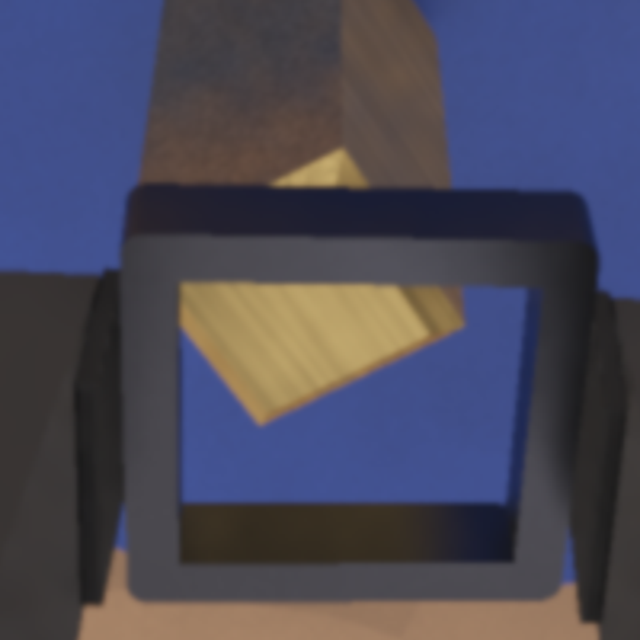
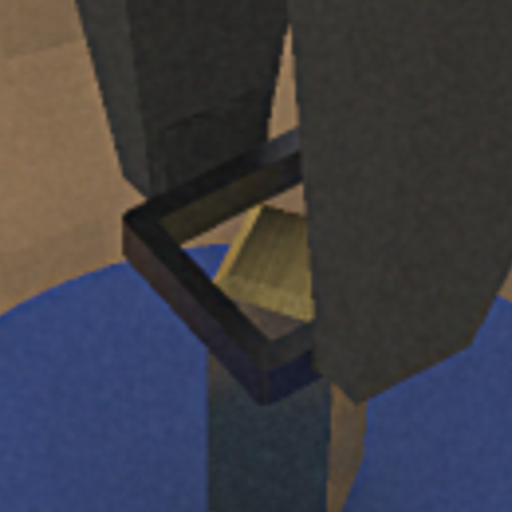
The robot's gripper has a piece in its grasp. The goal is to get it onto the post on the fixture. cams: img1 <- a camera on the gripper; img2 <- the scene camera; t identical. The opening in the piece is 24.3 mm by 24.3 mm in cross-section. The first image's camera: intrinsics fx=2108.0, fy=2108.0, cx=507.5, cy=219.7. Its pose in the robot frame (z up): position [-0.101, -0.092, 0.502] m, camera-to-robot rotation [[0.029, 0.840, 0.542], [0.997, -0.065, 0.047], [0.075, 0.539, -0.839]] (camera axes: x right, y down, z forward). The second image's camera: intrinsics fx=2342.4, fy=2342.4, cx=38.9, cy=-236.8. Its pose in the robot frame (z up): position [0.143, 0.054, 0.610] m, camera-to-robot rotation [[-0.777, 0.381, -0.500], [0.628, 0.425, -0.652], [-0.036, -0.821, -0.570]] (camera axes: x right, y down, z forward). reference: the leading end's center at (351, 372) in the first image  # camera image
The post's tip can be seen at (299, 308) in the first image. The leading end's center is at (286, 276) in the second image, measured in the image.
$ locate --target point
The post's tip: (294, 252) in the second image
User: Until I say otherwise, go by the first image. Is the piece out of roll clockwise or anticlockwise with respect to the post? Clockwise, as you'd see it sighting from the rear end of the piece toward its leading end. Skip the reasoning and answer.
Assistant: Clockwise
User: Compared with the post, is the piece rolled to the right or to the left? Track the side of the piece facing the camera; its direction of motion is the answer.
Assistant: Right
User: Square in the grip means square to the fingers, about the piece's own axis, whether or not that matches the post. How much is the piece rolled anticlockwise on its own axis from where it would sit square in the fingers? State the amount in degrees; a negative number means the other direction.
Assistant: 0
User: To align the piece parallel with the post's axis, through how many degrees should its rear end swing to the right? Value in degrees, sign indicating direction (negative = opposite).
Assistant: -1
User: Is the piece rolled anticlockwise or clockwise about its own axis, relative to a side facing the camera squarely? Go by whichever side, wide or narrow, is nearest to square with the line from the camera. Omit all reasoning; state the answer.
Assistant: Clockwise
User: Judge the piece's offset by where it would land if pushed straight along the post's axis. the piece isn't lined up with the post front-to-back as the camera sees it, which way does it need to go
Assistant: forward, toward the camera
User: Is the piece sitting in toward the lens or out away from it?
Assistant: out
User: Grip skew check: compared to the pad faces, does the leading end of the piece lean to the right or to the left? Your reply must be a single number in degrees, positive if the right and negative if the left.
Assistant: -3
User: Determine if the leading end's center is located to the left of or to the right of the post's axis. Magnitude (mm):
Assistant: 3.7 mm right
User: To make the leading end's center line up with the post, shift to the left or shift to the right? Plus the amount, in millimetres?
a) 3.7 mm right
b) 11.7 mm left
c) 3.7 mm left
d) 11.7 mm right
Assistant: c
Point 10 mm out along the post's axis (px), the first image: (298, 393)
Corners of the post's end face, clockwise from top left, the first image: (165, 281), (333, 196), (430, 334), (267, 413)
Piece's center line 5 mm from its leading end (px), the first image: (353, 414)
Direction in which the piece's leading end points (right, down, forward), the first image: [-0.09, -0.53, 0.84]
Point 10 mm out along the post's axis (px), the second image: (296, 198)
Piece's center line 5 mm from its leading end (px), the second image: (287, 250)
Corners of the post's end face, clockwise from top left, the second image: (263, 203), (360, 232), (326, 304), (227, 273)
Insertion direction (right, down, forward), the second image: [0.04, 0.82, 0.57]
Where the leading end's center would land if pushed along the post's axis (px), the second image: (285, 285)
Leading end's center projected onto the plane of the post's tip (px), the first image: (351, 359)
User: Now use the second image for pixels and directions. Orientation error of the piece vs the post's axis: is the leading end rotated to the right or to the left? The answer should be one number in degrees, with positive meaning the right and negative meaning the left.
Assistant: -1
